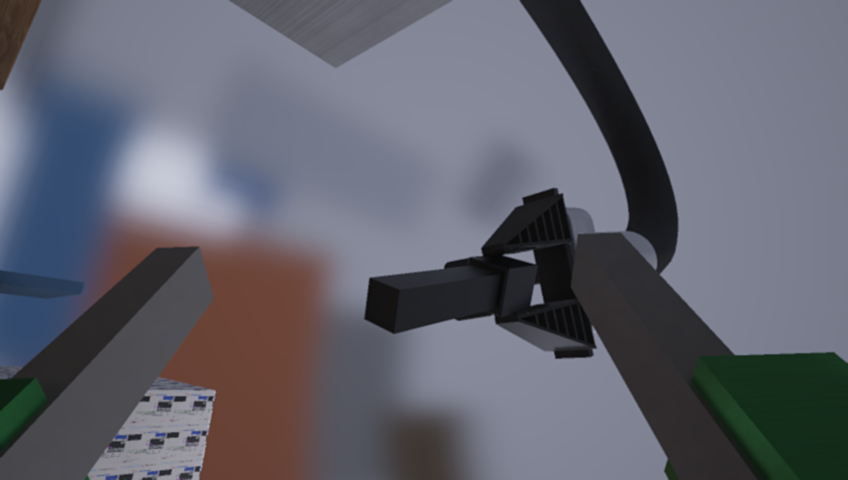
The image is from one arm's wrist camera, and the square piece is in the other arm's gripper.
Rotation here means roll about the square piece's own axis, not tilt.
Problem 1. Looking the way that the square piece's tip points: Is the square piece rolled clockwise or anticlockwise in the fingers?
Anticlockwise
